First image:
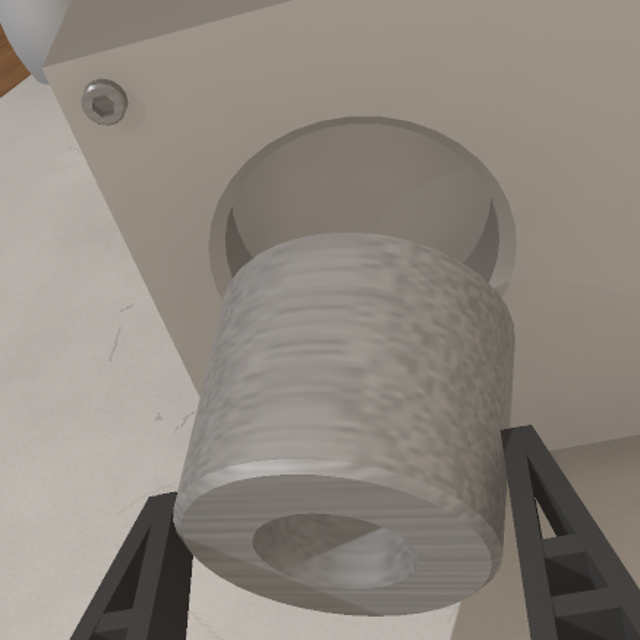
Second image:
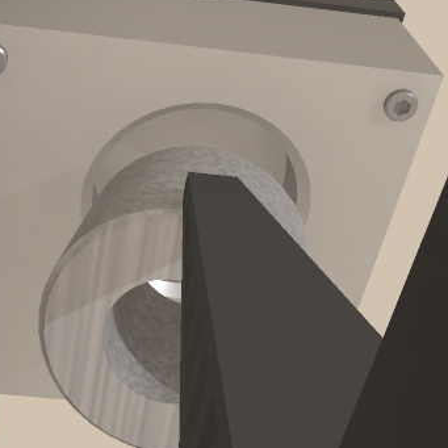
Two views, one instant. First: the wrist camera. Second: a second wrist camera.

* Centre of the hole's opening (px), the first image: [362, 257]
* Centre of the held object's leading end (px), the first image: [367, 333]
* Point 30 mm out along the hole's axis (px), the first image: [366, 412]
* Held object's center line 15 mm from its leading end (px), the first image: [351, 436]
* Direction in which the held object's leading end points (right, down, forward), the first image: [0.13, -0.84, 0.52]
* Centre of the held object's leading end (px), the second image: [193, 254]
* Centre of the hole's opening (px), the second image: [195, 208]
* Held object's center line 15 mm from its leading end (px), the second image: [183, 294]
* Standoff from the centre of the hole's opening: 1.4 cm
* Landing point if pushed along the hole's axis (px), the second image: [186, 207]
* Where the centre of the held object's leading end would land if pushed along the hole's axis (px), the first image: [365, 266]
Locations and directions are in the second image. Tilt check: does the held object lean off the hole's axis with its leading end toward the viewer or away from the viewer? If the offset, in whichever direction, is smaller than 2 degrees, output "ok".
Away
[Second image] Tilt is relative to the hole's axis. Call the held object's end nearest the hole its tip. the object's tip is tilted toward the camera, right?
no
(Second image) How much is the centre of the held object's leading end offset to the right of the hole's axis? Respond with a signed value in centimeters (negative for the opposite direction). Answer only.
-0.1
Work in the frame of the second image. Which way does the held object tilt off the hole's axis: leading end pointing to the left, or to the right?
Right
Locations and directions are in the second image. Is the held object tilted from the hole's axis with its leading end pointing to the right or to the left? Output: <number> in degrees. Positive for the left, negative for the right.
-8
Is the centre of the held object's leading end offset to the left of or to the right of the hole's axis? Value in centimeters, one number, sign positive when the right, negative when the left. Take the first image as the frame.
0.0
